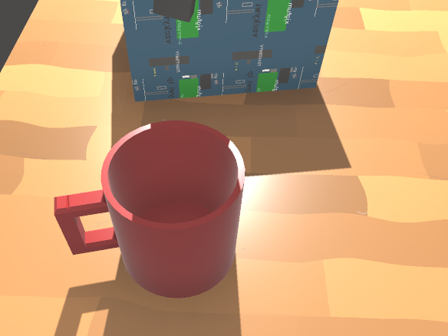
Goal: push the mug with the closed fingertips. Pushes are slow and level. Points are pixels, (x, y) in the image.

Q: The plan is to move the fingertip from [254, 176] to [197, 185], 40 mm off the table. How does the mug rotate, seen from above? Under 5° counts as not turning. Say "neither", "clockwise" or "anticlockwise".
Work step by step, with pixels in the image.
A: In the image, it goes mostly left.
The center of mass is at [166, 219]. Projected to the push's height, it's at [165, 211].
The push's line passes above the center of mass.
Pushing left, above the center of mass, turns it counterclockwise.
Answer: anticlockwise
